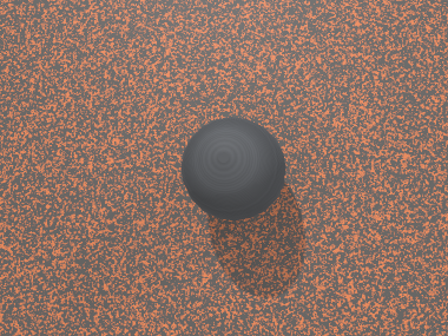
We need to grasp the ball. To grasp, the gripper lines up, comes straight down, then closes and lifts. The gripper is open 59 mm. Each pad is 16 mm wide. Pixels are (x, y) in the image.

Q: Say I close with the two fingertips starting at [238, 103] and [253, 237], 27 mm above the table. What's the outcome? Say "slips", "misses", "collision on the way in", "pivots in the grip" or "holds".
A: holds
